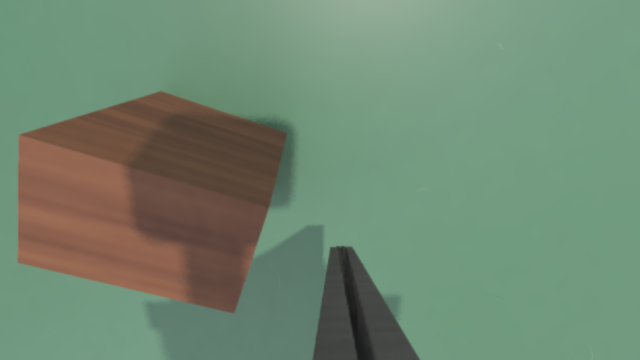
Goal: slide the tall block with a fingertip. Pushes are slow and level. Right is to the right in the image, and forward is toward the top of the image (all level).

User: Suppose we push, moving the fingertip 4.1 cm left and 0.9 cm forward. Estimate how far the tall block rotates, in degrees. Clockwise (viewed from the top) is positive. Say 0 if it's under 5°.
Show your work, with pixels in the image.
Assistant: The push goes from (340, 261) to (218, 242).
In the image, it goes mostly left.
The center of mass is at (190, 179). Projected to the push's height, it's at (183, 187).
The push's line passes below the center of mass.
Pushing left, below the center of mass, turns it clockwise.
Answer: 16
